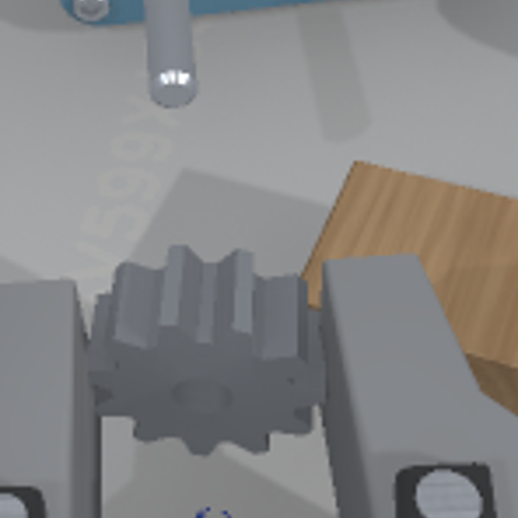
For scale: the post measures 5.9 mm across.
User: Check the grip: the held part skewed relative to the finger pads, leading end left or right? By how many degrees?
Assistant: 8° right
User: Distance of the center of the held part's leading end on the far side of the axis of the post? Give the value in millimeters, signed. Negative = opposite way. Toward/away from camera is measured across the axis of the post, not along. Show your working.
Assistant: Leading end at (208, 317), post at (173, 95)
Gap along the axis ≈ 27.0 mm
Pushed straight on, it lands at (191, 140)
Its miss has a component of 46.6 px farther from the camera
Scale that way ≈ 5.98 px/mm
Offset = 46.6 / 5.98 = 7.8 mm
Answer: 7.8
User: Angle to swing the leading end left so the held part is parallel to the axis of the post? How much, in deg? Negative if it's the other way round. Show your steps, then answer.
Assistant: Leading end at (208, 317)
10 mm back along its center line: (201, 399)
If it were straight, that would be at (215, 399)
The difference has a component of 13.7 px left
At about 10.12 px/mm, that's 13.7 / 10.12 = 1.4 mm
Its rear end leans asin(1.4 / 10) = 8° that way, so its leading end points right
Answer: 8
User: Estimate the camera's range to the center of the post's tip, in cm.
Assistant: 12.4 cm
